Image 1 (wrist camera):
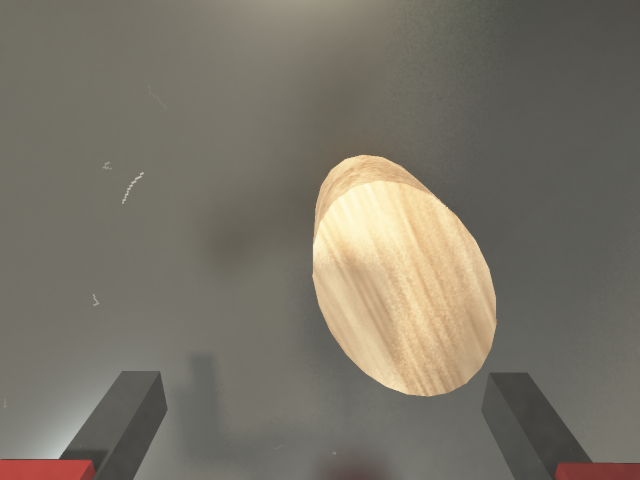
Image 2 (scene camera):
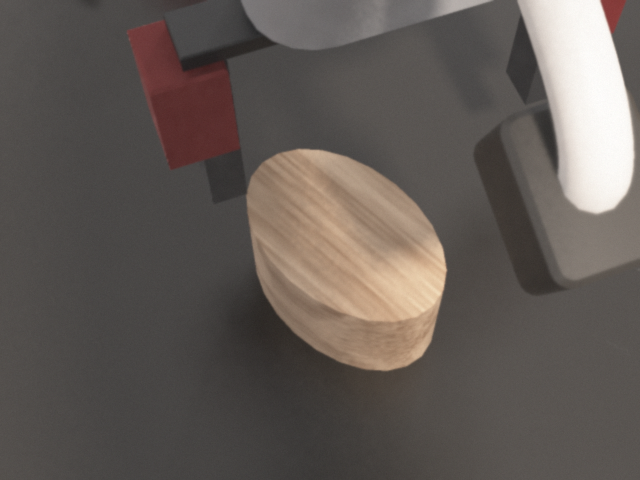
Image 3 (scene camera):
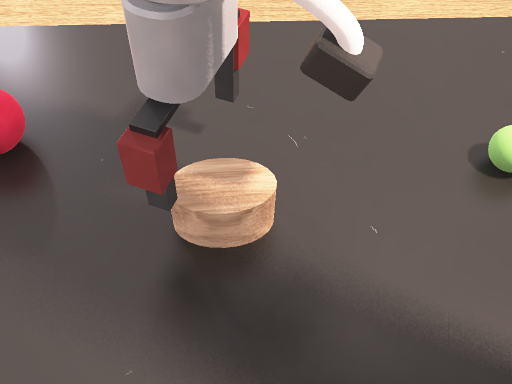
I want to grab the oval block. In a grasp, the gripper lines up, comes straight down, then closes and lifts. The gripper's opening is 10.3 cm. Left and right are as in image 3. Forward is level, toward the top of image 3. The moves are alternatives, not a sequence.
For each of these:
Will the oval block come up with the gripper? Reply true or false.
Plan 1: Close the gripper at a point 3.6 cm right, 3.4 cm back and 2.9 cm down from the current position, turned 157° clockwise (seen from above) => true
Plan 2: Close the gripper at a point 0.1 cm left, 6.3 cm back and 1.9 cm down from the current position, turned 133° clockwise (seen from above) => false
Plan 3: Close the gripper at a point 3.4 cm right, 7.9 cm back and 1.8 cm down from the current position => false
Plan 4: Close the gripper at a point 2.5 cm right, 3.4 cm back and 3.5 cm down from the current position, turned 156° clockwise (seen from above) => true
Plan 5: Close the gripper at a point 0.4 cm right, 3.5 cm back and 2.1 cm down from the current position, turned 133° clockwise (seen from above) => true
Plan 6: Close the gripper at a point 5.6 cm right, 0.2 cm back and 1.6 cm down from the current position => false
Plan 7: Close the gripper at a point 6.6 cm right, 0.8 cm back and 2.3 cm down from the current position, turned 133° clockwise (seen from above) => false
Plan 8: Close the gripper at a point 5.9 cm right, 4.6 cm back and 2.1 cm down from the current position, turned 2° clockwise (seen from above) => false
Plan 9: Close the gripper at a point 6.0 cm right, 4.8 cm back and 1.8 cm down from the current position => false
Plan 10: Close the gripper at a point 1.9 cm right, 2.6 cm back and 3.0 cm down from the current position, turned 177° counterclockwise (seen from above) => true
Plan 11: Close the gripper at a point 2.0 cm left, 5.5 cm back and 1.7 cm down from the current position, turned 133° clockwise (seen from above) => false
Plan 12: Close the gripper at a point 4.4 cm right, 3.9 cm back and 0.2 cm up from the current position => false
